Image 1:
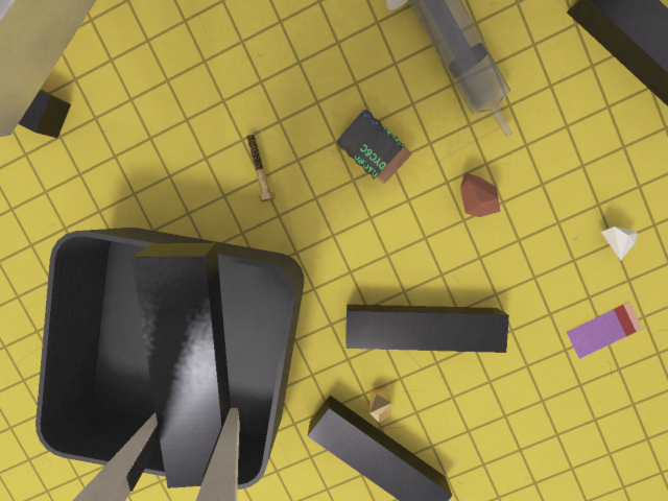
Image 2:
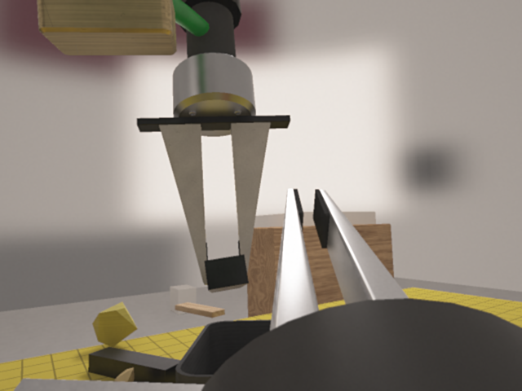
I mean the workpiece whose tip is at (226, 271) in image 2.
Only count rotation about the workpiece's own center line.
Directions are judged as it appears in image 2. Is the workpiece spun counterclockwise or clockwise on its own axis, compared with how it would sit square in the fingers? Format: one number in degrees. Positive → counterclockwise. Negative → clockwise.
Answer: 4.9
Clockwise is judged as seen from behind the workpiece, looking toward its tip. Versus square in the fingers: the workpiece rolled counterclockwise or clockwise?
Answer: Clockwise
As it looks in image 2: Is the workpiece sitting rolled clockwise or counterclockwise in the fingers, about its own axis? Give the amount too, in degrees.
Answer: 4.9 deg counterclockwise
